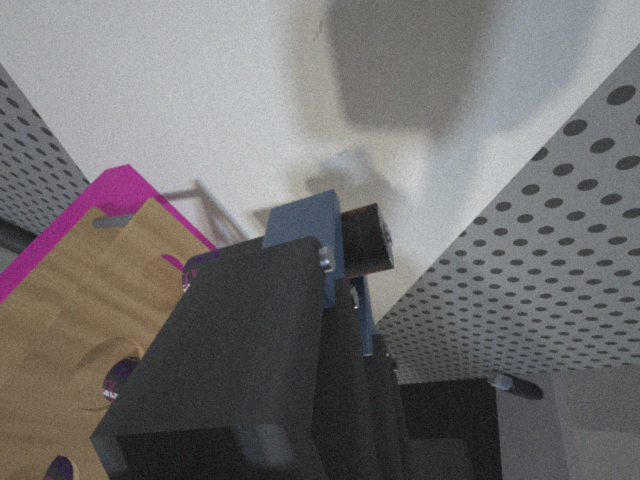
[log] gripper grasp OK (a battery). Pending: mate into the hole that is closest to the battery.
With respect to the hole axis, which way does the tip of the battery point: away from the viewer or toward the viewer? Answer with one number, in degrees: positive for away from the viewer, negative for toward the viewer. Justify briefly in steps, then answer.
If it were straight, the battery would be seen about 42° from end-on
It's seen about 50° from end-on
Its tail end leans 50 - 42 = 8° away from the viewer, so its tip points toward the viewer
Answer: -8
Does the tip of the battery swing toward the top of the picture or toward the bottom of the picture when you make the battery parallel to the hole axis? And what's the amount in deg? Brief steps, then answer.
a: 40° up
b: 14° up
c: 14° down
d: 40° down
Tip at (202, 282)
50 mm back along its center line: (325, 250)
If it were straight, that would be at (321, 287)
The difference has a component of 38.6 px toward the top of the picture
At about 3.19 px/mm, that's 38.6 / 3.19 = 12.1 mm
Its tail end leans asin(12.1 / 50) = 14° that way, so its tip points toward the bottom of the picture
Answer: b
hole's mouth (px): (167, 282)
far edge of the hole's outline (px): (191, 283)
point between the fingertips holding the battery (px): (320, 231)
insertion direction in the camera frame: [-0.89, 0.03, 0.45]
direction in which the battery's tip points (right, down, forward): [-0.92, 0.25, 0.29]
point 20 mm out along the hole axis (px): (202, 284)
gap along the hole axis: 20.4 mm
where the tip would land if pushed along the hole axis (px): (167, 280)
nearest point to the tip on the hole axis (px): (203, 284)
